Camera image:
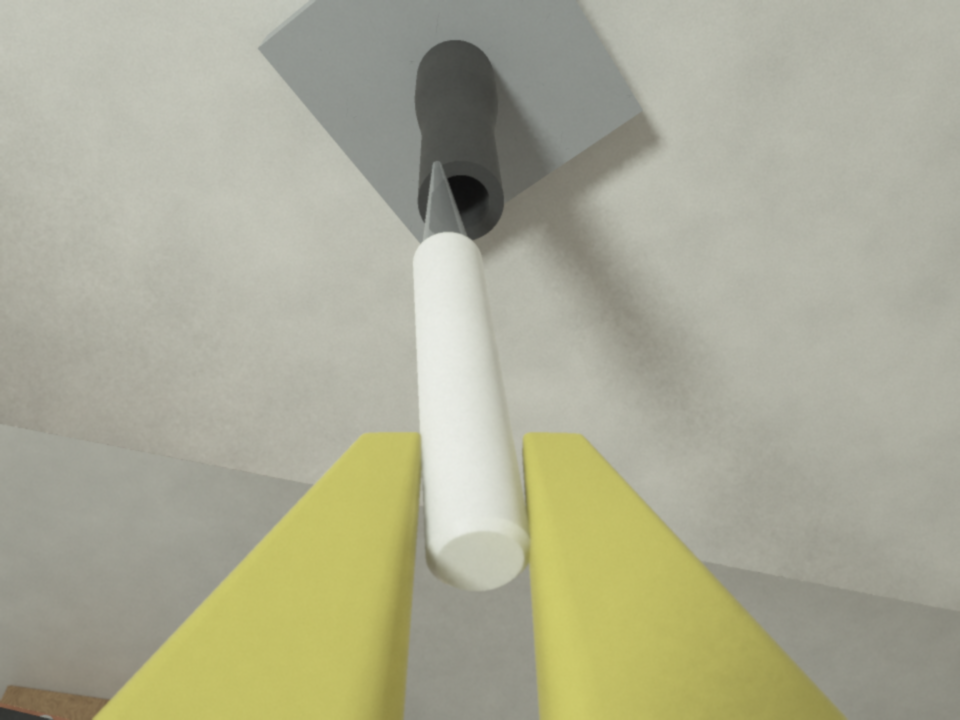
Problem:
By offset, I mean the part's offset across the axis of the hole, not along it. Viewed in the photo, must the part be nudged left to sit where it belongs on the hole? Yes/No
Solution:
No
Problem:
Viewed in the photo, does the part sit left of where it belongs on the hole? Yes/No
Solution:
Yes
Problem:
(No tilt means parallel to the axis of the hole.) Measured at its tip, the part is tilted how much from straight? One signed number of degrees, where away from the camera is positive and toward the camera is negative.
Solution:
-3°
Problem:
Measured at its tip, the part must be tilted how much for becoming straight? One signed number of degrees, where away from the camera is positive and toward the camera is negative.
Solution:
+3°
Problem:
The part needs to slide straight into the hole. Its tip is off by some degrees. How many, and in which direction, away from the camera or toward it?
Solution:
3 degrees, toward the camera.
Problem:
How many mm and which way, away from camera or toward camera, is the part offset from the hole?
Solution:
9.7 mm toward the camera.
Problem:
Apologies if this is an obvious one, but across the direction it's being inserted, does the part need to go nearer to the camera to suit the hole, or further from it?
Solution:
further
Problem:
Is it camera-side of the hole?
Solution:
Yes.
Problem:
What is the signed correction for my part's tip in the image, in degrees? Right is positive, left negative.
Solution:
3°
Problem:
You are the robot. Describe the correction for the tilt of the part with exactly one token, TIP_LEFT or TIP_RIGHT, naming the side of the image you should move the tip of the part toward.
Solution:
TIP_RIGHT
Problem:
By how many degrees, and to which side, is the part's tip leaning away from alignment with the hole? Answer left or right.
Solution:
3 degrees, left
